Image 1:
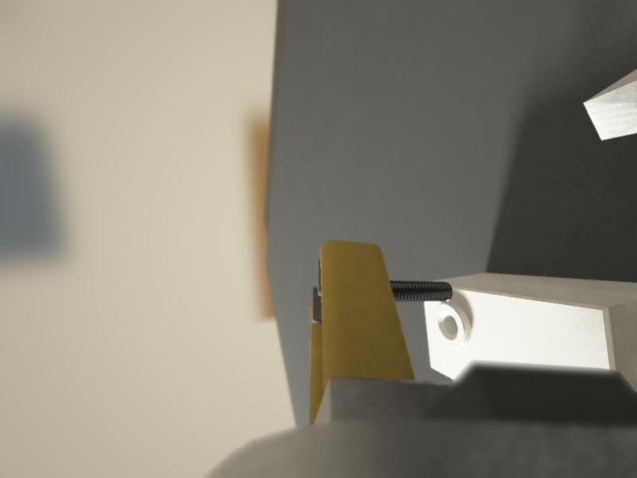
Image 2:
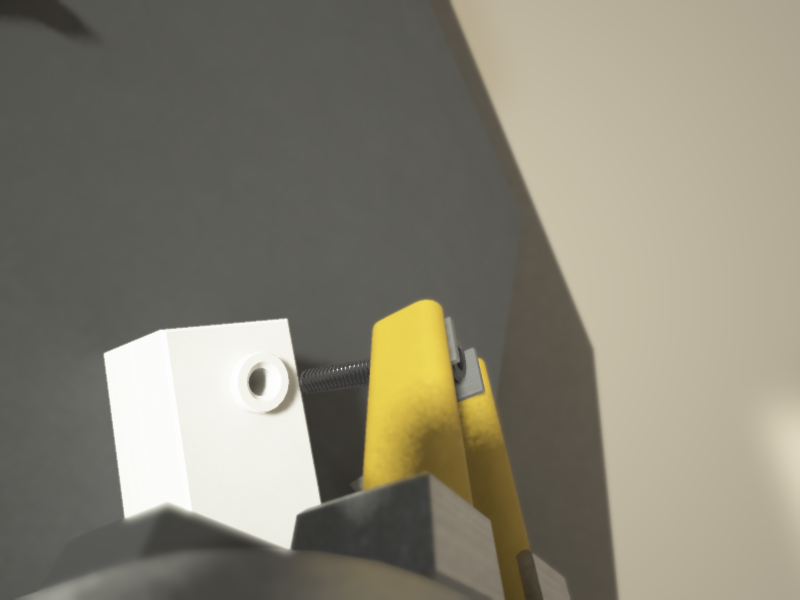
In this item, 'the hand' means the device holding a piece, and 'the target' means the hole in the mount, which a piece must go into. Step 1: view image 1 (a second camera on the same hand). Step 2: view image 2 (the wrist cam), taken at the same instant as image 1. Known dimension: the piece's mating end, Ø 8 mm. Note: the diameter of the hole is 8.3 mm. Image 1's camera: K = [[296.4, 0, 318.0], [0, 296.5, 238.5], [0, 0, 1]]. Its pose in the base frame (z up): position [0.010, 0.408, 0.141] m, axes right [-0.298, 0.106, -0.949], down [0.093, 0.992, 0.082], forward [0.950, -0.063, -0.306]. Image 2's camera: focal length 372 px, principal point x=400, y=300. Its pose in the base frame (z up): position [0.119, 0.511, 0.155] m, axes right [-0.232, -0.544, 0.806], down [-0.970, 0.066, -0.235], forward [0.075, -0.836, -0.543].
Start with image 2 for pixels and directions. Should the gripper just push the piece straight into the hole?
Not yet. Tilt the piece's back end 8° towards the camera, pivoting on its tip. Shift the piece 2 mm up in the image and 15 mm towards the camera. Then push it straight in.
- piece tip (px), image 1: x=446, y=291
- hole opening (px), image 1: x=447, y=325
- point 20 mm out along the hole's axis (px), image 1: x=405, y=334
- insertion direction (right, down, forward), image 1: [0.95, -0.08, 0.31]
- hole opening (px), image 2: x=264, y=381
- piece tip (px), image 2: x=307, y=381
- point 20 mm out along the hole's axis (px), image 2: x=309, y=372
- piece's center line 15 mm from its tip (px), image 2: x=345, y=375
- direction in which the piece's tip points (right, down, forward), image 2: [-0.88, 0.21, 0.42]
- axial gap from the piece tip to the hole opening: 2 mm
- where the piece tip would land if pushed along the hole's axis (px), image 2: x=304, y=382
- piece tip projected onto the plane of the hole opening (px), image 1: x=449, y=290
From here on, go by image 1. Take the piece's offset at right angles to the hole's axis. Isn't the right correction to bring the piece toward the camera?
No
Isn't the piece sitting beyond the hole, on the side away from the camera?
No
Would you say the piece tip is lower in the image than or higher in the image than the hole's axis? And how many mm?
13 mm higher
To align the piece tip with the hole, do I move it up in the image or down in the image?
down
